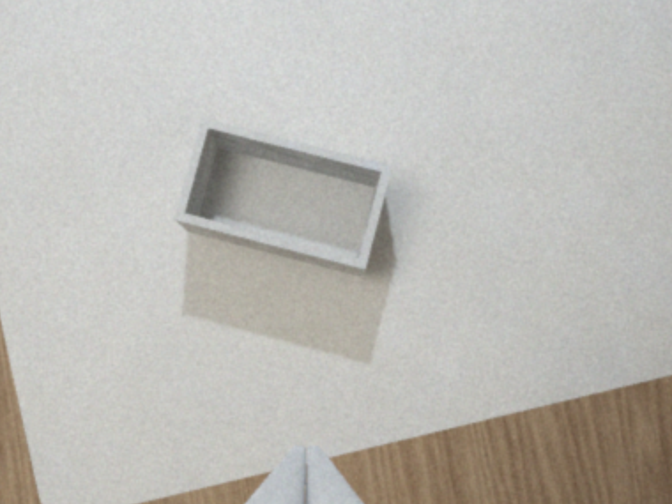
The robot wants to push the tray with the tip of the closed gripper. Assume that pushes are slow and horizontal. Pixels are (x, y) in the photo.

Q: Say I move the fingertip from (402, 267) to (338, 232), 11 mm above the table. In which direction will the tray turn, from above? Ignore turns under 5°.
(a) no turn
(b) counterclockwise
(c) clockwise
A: a

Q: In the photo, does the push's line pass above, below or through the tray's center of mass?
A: Through it
